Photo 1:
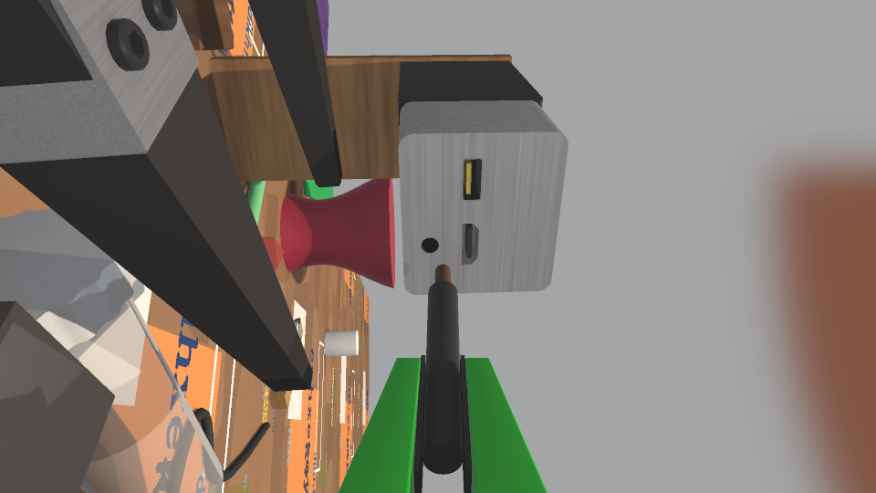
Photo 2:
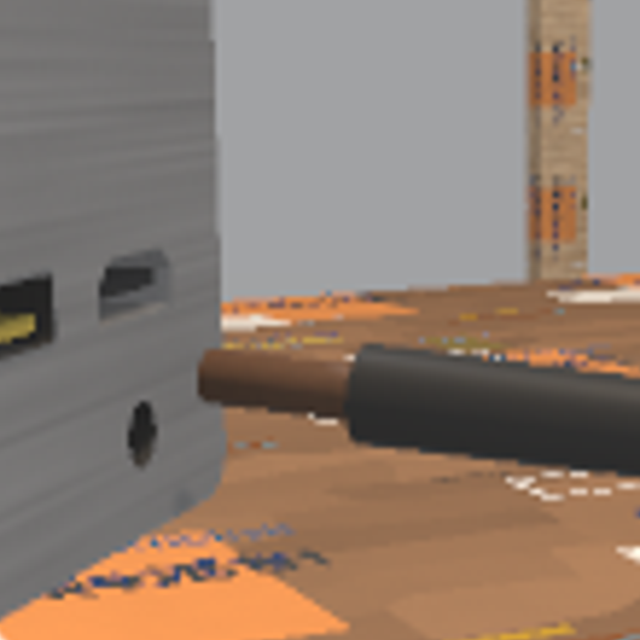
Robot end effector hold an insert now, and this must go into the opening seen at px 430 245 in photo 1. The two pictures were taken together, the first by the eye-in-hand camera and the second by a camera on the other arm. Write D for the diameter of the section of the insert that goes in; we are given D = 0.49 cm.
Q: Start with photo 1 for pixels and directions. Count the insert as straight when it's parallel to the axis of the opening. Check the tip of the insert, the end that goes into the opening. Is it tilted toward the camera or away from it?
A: Away from it
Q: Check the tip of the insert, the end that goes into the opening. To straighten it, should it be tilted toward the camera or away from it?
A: Toward the camera
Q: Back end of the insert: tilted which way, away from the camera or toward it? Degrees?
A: Toward the camera, 6°
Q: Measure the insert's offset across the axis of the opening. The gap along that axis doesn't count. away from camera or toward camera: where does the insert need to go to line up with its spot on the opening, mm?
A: toward camera, 8 mm
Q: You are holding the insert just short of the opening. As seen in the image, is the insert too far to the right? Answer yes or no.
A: Yes
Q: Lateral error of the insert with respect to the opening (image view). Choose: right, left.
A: Right
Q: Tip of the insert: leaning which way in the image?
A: Right
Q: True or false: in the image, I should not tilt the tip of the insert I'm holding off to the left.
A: False
